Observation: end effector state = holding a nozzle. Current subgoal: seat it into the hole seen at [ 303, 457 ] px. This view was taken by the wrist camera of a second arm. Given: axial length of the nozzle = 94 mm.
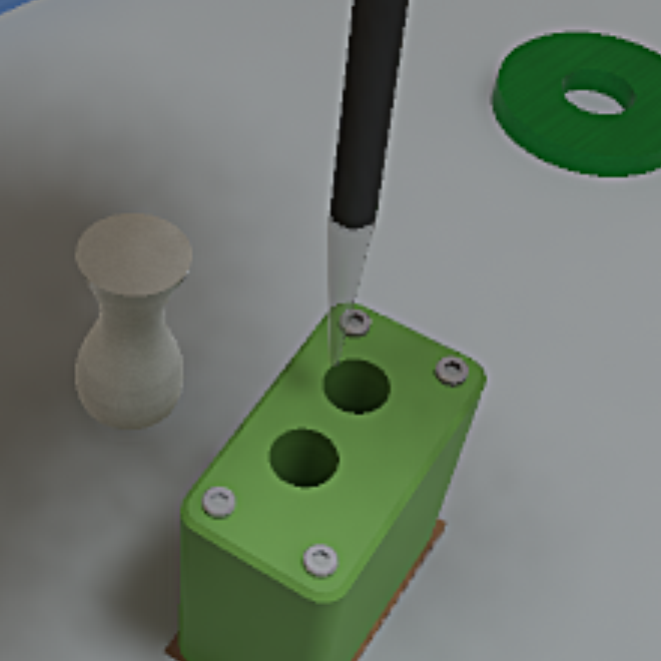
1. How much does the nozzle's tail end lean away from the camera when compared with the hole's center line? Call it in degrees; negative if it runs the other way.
6

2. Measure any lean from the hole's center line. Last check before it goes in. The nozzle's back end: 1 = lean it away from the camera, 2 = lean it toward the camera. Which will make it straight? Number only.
2
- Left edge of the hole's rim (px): (269, 451)
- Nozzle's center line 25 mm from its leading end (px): (349, 245)
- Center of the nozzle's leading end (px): (333, 364)
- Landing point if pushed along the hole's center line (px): (328, 396)
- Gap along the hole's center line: 9 mm

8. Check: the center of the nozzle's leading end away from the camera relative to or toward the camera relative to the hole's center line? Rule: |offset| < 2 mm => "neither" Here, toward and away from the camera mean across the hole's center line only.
Away

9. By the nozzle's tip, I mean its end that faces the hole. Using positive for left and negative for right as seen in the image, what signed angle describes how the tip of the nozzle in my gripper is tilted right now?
-2°
